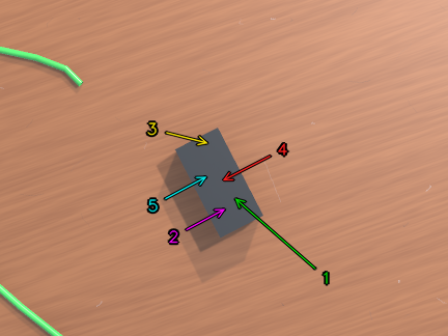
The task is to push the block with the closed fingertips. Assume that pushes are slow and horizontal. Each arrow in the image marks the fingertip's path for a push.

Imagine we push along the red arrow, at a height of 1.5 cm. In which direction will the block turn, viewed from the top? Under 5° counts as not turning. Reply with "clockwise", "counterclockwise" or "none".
none
